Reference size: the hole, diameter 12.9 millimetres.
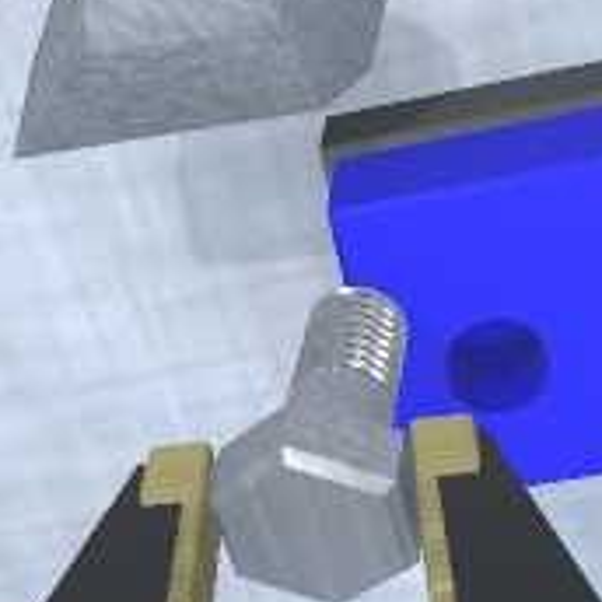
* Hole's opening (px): (496, 366)
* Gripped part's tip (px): (358, 326)
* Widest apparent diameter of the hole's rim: 106 px
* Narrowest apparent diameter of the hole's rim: 93 px
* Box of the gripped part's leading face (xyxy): [310, 284, 407, 365]
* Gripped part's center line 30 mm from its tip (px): (318, 503)
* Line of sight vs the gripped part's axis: 36 deg
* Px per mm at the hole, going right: 8.2
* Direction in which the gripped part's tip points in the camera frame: [0.13, -0.64, 0.76]
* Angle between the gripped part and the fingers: 12 deg
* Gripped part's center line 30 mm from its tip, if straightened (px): (346, 460)
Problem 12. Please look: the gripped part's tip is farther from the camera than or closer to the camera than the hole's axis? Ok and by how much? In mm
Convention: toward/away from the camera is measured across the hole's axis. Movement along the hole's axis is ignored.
Closer, 8 mm
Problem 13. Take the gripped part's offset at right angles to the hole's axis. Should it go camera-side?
No.
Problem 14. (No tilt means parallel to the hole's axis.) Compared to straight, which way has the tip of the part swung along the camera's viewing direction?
Toward the camera
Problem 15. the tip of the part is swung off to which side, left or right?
right
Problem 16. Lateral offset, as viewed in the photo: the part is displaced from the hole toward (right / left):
Left
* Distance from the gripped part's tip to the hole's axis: 18 mm
